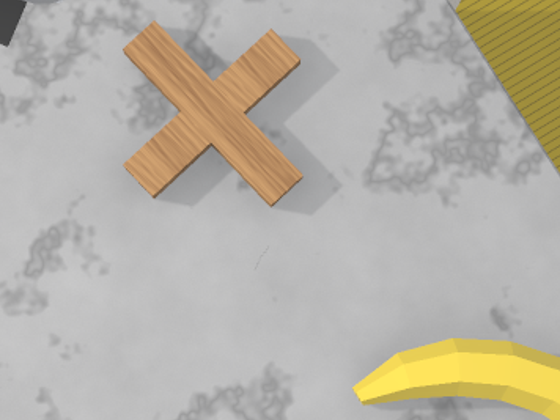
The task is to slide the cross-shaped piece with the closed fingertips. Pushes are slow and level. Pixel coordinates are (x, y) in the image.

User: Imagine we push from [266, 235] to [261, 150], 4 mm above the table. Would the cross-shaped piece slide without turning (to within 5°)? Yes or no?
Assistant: No
